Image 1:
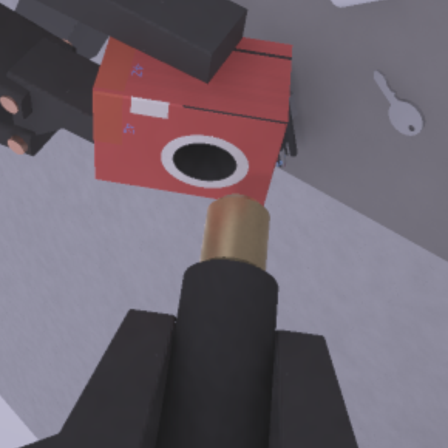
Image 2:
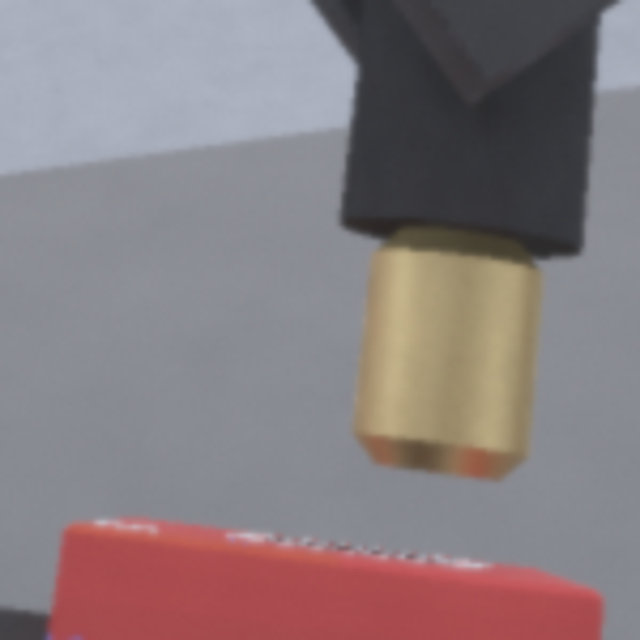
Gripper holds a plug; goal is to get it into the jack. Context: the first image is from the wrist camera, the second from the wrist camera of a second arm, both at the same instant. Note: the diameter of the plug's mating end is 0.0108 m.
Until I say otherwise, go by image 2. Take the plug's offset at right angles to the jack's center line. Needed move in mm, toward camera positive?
7 mm
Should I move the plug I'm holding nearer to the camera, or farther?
I should move it nearer.
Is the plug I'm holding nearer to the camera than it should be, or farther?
It's farther than it should be.
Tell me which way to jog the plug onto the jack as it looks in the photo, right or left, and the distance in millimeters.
Left, 4 millimeters
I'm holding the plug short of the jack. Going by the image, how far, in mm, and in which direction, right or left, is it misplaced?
4 mm, right
